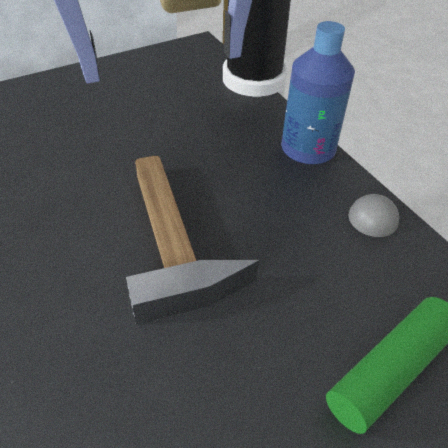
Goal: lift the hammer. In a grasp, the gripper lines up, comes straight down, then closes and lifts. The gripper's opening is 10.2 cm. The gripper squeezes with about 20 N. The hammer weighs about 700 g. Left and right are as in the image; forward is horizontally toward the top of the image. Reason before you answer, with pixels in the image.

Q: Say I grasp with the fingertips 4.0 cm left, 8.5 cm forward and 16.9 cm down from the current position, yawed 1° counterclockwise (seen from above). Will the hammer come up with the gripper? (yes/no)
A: Open fingertips: [100, 172] and [187, 152]
Their height above the table: 0.8 cm
Way in: clear.
Between the pads: nothing. They close 0.3 cm to the side of it.
Answer: no
